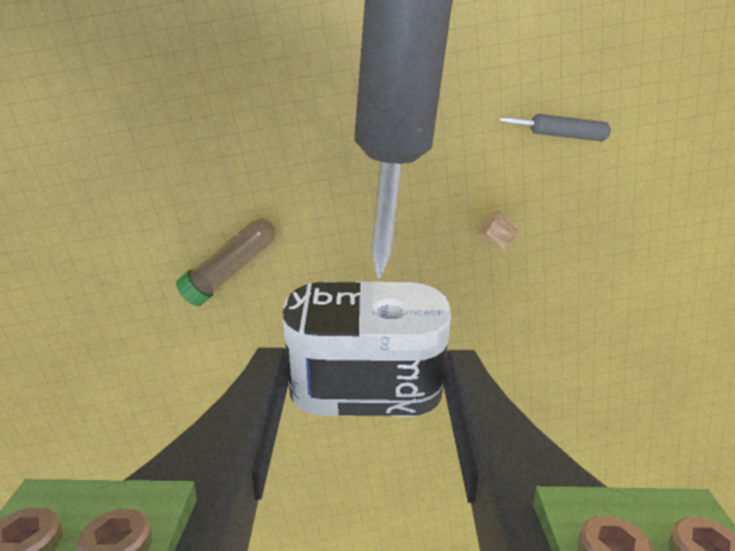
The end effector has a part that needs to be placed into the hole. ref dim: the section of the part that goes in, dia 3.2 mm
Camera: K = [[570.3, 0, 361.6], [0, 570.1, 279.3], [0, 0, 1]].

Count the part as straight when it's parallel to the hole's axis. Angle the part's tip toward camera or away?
away
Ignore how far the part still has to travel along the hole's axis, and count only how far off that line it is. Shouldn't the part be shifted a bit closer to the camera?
Yes
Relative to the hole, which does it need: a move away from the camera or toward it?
toward
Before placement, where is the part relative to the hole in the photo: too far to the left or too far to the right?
It's too far to the left.
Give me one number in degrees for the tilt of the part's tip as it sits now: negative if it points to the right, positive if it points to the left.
+4°
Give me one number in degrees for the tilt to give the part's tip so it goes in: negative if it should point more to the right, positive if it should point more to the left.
-4°
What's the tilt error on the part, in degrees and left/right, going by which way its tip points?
4° left
